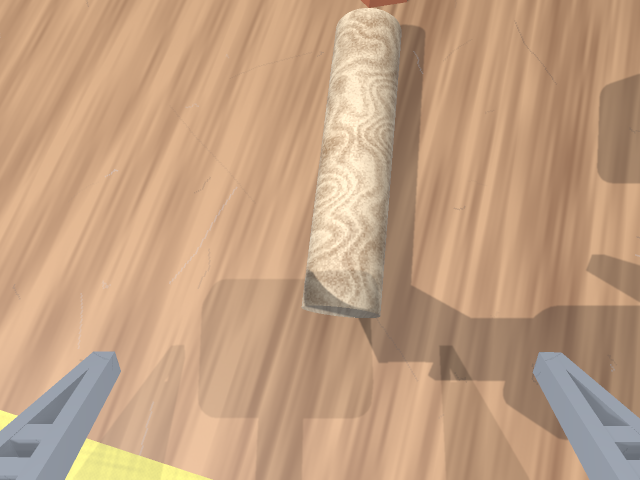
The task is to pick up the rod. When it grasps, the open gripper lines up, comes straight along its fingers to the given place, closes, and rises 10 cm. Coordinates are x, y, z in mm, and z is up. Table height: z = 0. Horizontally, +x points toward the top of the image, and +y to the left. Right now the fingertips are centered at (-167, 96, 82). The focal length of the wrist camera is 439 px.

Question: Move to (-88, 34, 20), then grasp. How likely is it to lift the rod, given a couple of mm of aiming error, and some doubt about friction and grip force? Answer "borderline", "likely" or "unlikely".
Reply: unlikely
